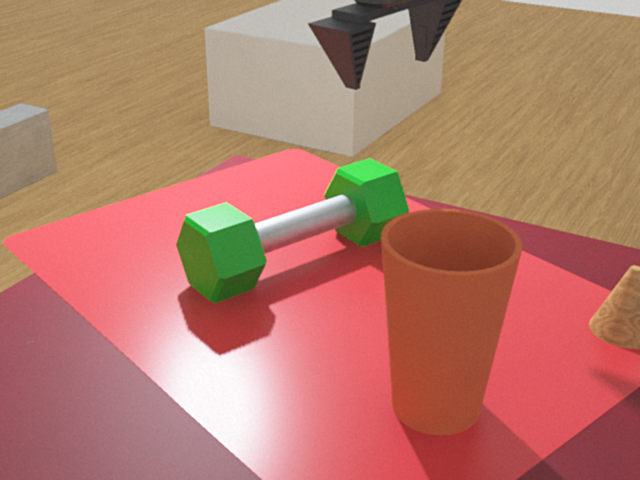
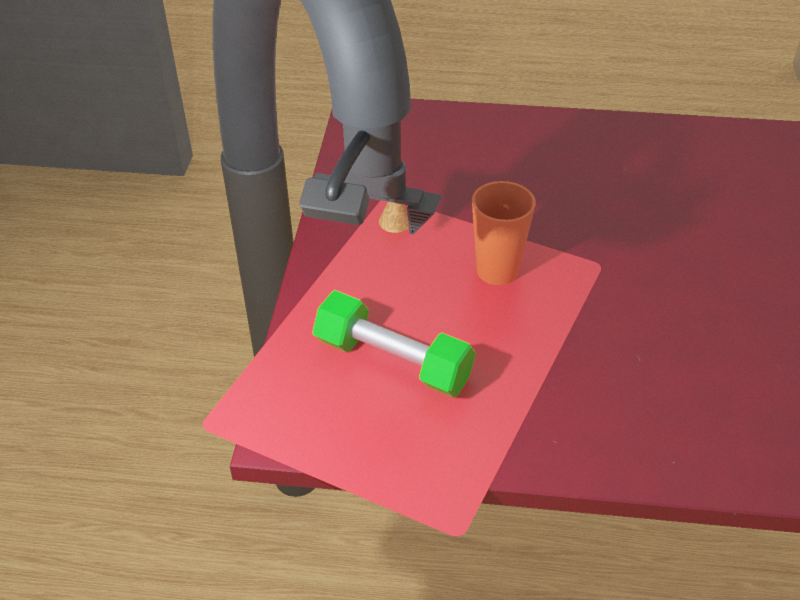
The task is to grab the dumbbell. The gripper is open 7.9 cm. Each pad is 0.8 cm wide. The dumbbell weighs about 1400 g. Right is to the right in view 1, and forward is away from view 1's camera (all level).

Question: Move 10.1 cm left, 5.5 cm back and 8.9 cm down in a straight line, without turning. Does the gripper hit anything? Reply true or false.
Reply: false
